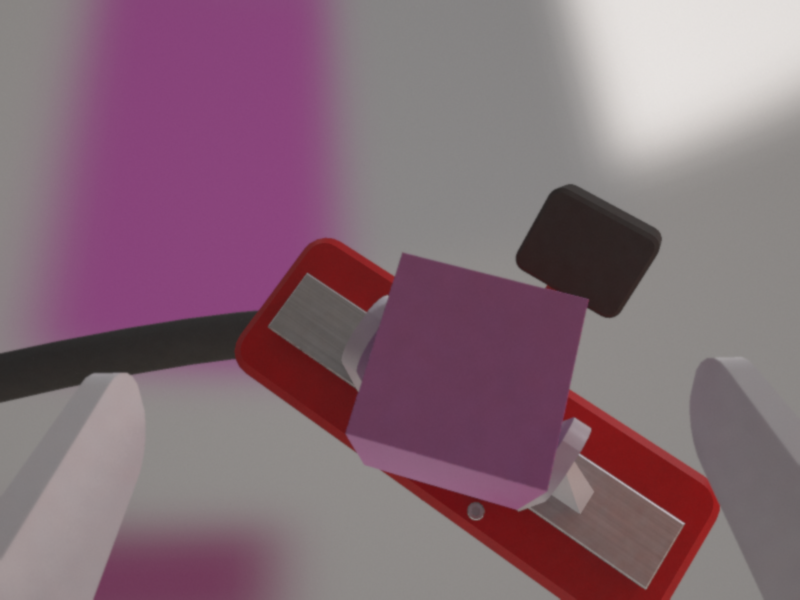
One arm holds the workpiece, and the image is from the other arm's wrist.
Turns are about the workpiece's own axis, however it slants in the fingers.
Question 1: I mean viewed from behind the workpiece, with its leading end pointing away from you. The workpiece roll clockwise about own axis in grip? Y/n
Yes
